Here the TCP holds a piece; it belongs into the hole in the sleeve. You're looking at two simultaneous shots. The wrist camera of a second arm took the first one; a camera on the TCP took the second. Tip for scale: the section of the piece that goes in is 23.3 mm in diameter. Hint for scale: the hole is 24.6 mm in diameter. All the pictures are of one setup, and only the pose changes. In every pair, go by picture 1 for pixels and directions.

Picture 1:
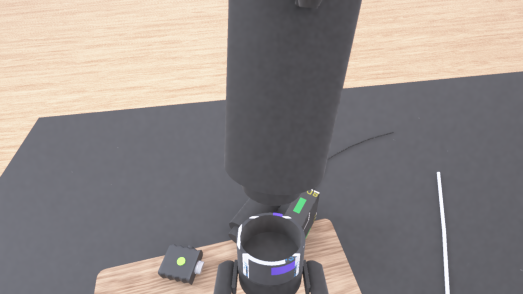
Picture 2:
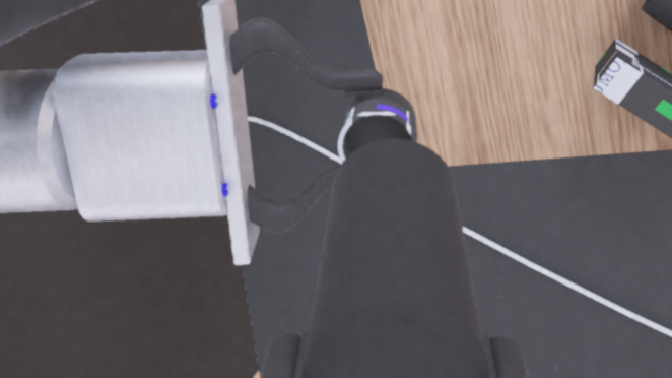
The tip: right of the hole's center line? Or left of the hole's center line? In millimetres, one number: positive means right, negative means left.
-0.1
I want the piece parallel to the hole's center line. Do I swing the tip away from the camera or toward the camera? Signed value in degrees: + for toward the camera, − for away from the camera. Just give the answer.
-2
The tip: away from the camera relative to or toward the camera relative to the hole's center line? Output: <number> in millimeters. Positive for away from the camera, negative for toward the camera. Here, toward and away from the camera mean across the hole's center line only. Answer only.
5.9
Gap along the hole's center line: 19.9 mm

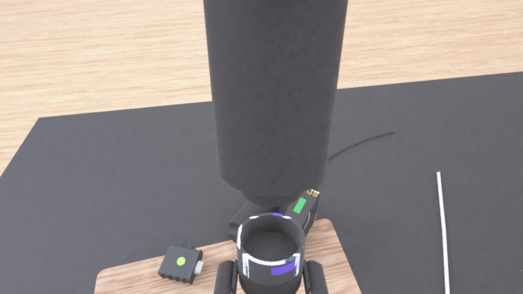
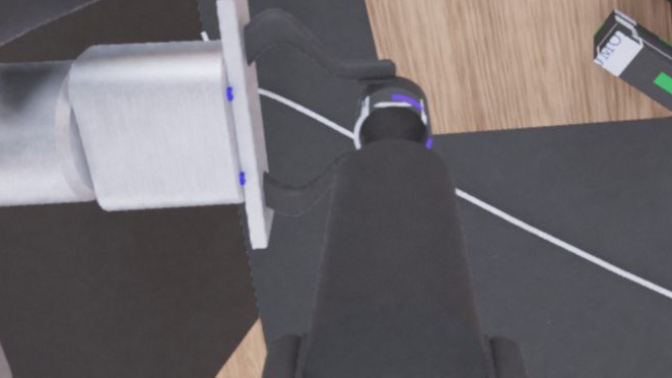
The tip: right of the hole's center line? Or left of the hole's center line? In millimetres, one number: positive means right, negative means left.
0.0
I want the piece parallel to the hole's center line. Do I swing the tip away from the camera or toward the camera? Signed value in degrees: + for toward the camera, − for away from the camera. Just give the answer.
0
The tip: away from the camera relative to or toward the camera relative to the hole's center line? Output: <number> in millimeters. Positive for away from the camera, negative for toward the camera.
0.0
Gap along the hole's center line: 24.5 mm

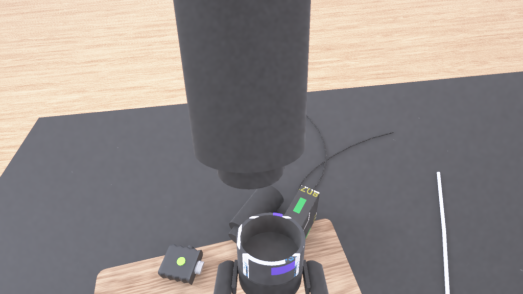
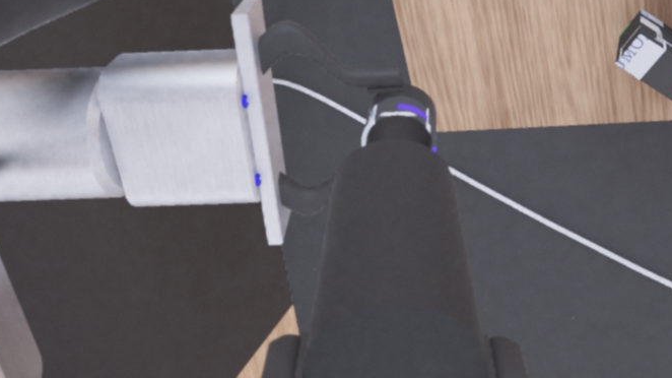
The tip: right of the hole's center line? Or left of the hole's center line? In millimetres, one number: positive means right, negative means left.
-7.3
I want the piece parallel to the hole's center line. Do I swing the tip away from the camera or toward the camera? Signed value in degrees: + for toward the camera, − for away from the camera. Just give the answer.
-4
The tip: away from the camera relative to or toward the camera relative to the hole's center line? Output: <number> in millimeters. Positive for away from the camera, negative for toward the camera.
0.4
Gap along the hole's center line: 30.7 mm

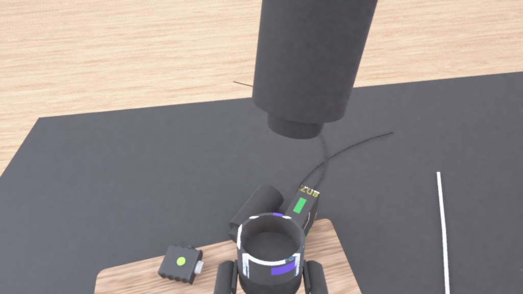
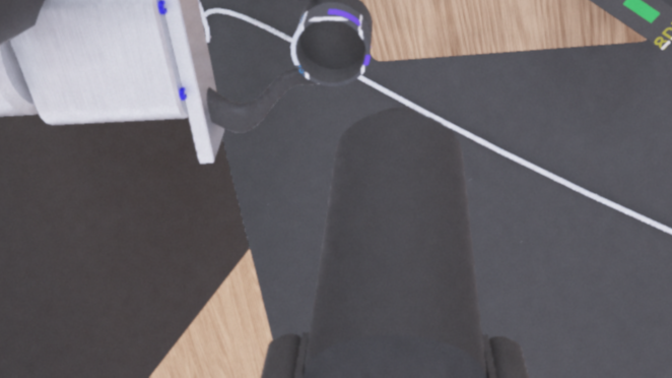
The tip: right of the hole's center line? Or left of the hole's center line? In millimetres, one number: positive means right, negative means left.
7.5
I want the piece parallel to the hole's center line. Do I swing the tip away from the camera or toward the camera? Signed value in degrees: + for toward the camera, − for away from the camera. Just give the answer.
0
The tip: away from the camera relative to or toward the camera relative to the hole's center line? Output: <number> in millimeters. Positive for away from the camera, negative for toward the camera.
24.3
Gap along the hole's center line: 37.4 mm
